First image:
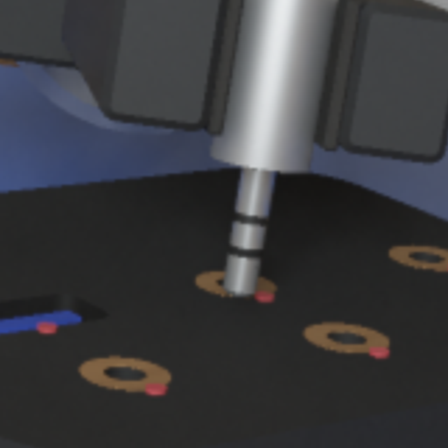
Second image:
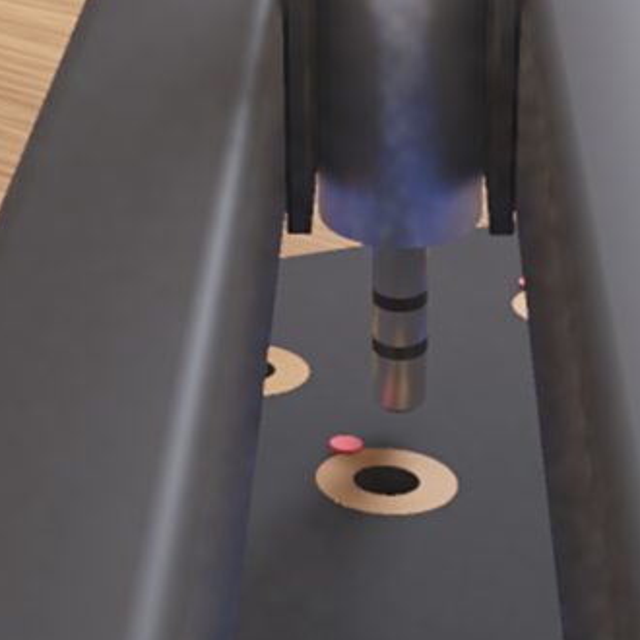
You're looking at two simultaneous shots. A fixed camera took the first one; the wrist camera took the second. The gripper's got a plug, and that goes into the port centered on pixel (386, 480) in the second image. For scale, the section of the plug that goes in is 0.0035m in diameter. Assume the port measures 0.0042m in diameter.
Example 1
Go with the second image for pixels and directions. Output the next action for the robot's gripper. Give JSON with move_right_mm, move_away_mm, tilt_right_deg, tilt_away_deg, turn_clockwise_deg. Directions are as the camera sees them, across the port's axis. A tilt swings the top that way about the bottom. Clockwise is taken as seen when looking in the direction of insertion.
{"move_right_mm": -0.5, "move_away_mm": -8.2, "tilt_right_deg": 3, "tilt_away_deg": 7, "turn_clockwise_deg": 0}
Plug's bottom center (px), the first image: (238, 294)
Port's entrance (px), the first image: (235, 284)
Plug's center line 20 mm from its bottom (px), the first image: (269, 105)
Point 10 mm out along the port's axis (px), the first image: (245, 195)
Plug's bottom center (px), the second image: (399, 402)
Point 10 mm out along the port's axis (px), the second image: (397, 330)
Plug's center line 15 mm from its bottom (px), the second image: (400, 195)
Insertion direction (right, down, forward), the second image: [-0.07, 0.96, 0.27]
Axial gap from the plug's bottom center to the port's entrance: 0.002 m
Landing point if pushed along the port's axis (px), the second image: (398, 424)
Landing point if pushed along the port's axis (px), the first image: (236, 308)
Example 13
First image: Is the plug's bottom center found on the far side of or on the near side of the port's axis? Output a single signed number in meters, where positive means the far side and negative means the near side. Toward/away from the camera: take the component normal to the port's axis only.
-0.008
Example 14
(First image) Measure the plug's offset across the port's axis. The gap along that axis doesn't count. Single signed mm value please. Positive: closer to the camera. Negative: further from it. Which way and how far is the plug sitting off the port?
8
